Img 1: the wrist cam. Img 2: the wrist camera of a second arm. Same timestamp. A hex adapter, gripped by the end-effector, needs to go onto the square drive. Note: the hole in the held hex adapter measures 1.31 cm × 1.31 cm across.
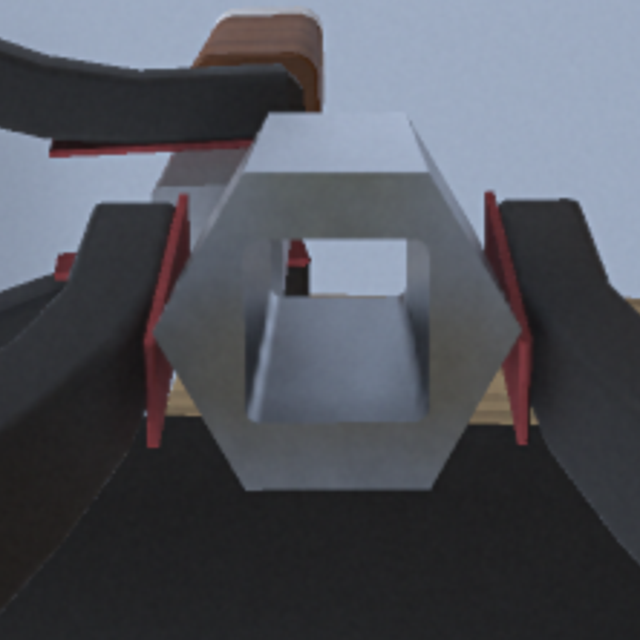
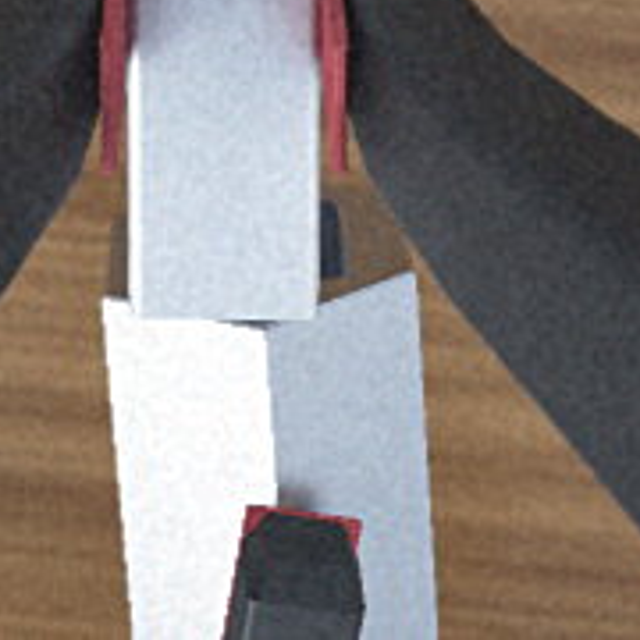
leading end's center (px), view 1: (338, 229)
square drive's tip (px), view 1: (217, 248)
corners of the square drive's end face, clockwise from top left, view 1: (150, 187), (279, 183), (283, 309), (155, 312)
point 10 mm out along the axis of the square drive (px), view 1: (209, 276)
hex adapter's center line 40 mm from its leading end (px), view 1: (336, 325)
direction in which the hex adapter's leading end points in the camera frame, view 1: [0.00, -0.03, 1.00]
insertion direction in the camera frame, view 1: [-0.01, -0.10, 0.99]
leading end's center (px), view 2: (256, 243)
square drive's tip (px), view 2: (223, 274)
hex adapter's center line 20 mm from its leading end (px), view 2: (274, 484)
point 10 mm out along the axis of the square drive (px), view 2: (223, 407)
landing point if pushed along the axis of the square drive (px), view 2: (256, 200)
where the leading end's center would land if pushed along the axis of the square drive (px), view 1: (337, 220)
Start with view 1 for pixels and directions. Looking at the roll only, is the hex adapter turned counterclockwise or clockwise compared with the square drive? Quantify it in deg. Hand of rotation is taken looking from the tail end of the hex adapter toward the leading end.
clockwise, 1.2°
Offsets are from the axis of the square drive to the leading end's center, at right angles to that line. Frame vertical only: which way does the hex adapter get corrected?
Toward the bottom
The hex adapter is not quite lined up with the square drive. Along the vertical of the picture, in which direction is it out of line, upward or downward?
Upward
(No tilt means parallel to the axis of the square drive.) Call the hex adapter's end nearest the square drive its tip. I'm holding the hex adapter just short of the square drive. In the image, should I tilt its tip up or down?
Up
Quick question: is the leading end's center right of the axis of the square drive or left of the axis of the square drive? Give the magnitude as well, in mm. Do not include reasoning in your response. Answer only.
right, 12 mm
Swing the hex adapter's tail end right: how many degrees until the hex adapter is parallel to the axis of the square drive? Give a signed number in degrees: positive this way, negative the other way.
0.2
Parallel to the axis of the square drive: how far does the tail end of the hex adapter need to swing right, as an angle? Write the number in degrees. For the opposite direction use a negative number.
0.2
